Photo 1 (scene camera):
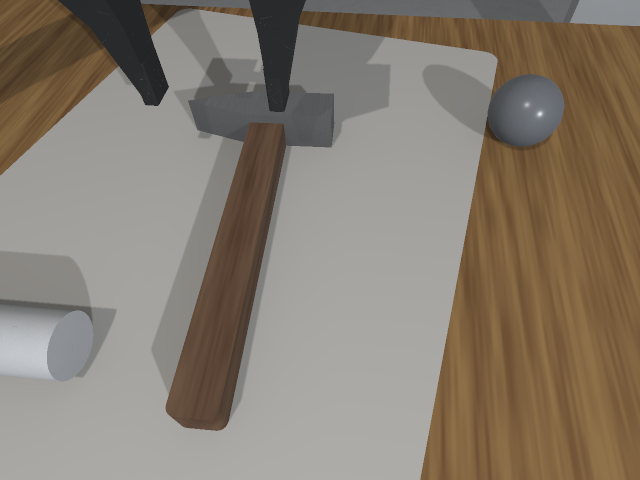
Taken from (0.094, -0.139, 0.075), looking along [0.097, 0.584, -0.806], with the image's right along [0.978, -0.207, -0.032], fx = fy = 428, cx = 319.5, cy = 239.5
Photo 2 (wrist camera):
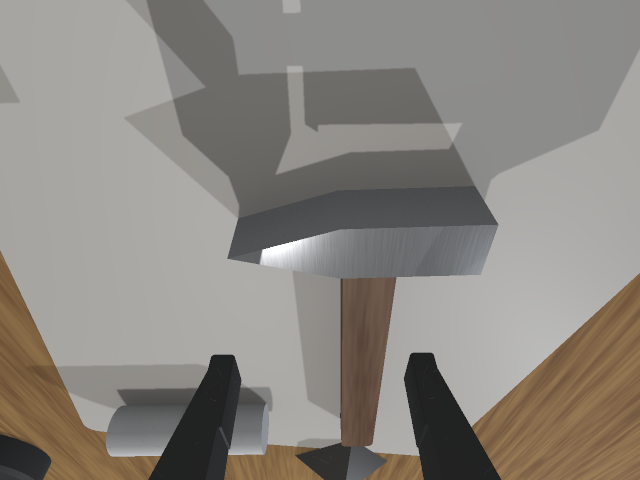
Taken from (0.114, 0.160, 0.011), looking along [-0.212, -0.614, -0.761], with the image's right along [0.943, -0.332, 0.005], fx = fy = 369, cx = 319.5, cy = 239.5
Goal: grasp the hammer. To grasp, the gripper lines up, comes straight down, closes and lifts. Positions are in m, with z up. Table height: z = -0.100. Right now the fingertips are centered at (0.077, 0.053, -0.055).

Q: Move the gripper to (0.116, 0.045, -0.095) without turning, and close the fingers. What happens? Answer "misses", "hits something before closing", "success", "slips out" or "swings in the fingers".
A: hits something before closing
